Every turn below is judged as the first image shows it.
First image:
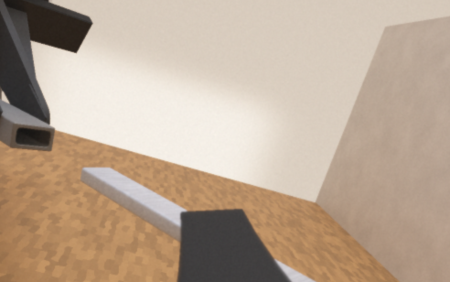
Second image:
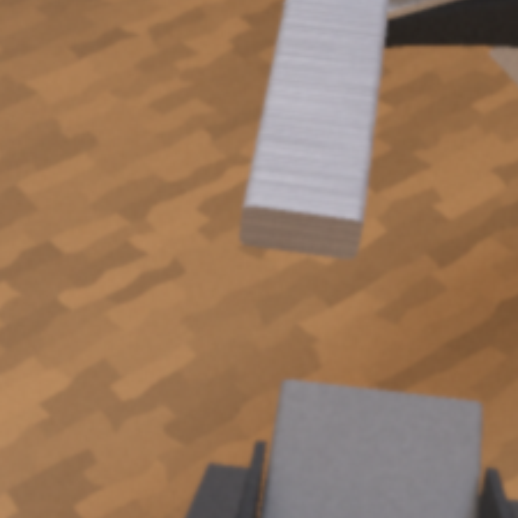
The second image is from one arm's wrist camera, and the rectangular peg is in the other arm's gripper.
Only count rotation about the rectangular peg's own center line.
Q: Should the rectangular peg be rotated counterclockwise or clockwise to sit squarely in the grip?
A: Counterclockwise
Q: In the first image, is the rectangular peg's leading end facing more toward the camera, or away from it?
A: Away
